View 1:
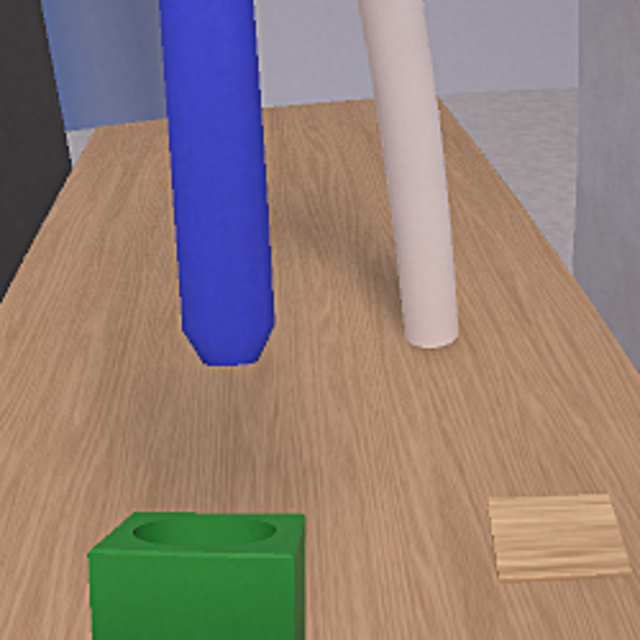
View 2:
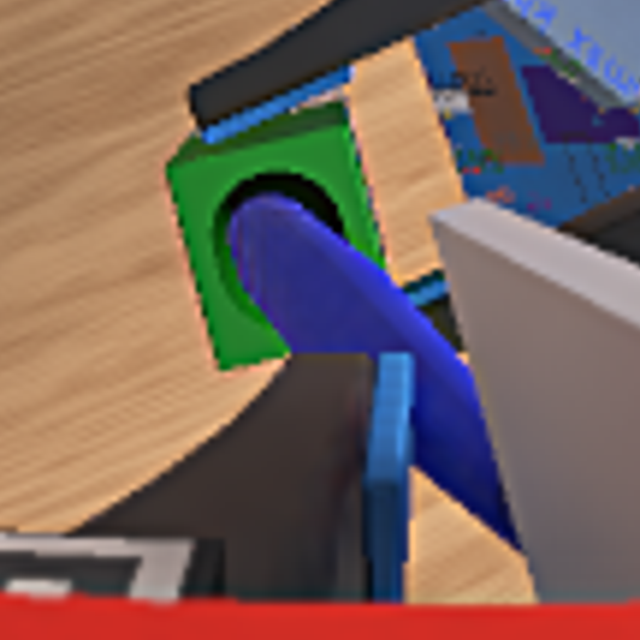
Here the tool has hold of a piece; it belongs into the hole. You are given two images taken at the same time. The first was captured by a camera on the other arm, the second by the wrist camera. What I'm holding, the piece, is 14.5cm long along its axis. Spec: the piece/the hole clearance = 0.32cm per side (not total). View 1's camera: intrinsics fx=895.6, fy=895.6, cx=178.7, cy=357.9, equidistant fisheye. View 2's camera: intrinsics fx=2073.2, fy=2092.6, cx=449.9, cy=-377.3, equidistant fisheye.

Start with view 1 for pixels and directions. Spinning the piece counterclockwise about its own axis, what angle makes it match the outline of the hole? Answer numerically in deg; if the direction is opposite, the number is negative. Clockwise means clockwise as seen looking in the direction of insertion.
-1
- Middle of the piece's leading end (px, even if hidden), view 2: (268, 244)
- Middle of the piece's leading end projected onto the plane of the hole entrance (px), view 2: (273, 217)
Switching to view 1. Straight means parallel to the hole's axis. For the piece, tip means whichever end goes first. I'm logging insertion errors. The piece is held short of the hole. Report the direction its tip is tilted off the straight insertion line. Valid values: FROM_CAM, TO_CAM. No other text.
FROM_CAM
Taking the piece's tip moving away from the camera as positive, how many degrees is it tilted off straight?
8°
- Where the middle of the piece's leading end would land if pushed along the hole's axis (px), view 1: (234, 531)
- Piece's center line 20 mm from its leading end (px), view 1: (219, 185)
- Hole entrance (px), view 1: (204, 530)
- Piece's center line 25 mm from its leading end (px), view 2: (303, 280)
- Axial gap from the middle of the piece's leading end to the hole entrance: 20 mm
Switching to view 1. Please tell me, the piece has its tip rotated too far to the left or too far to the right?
Too far to the right.
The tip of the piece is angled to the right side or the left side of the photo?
It is angled to the right side.
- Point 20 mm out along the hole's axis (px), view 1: (200, 360)
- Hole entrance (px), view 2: (281, 250)
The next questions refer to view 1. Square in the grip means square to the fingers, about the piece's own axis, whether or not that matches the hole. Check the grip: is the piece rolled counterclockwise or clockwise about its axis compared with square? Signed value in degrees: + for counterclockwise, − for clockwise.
+15
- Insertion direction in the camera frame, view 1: [0.03, 1.00, 0.05]
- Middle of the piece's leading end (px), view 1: (230, 361)
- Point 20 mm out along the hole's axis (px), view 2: (276, 280)
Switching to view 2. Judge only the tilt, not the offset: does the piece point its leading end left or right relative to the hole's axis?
Left
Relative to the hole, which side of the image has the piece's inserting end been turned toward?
Left
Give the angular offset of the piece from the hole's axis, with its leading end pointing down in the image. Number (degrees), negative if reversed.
+1
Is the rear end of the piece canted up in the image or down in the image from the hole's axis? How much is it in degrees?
1° up
